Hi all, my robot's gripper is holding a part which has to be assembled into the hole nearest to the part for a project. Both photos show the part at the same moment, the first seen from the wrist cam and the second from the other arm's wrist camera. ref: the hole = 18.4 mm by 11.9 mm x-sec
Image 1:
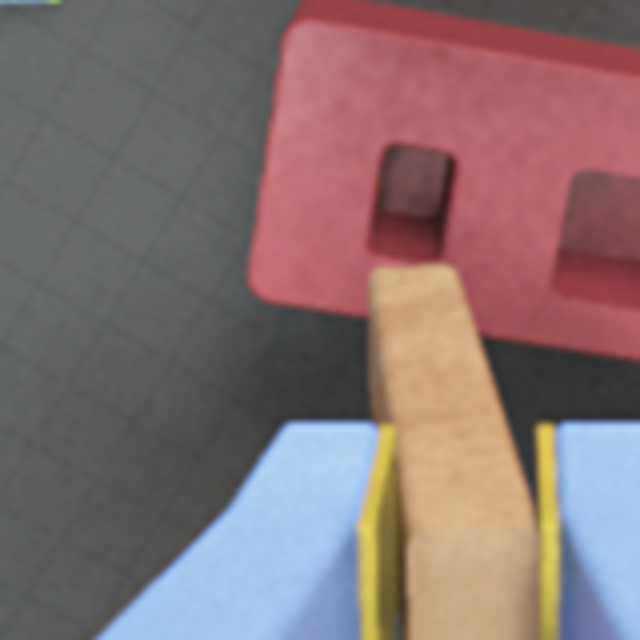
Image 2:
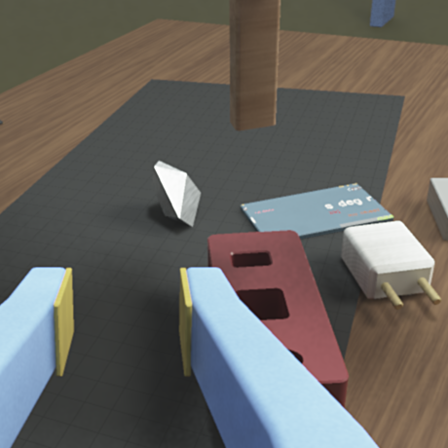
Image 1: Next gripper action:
Tilt the part's rear end 3.5° left, pivoting on its leading end. Roll it 10.4° clockwise, as seen from its rear end. Then guide it straight in.
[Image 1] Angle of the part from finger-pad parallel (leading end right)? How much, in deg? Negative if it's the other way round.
-7.0
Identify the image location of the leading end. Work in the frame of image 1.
(414, 336)
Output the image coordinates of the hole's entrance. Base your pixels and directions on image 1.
(412, 207)
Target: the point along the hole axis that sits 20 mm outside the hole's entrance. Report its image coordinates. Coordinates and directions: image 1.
(412, 237)
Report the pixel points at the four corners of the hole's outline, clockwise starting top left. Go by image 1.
(384, 144), (459, 157), (439, 268), (366, 256)
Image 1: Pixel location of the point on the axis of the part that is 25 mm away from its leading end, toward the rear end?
(429, 405)
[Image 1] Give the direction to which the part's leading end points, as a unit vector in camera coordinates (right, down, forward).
[-0.12, -0.29, 0.95]
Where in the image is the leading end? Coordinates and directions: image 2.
(252, 122)
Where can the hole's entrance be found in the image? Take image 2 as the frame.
(250, 258)
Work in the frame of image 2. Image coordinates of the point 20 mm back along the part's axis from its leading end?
(253, 78)
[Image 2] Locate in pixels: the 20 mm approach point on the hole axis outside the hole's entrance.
(251, 223)
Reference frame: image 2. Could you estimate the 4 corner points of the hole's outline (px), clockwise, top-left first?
(230, 252), (268, 250), (272, 264), (233, 266)
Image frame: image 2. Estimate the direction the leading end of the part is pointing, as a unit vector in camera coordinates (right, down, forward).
[0.08, 0.81, 0.58]
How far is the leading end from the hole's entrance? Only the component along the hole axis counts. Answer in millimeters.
70.3 mm
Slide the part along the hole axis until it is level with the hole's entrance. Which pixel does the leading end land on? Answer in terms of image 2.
(251, 258)
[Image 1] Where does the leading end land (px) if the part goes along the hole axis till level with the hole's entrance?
(413, 206)
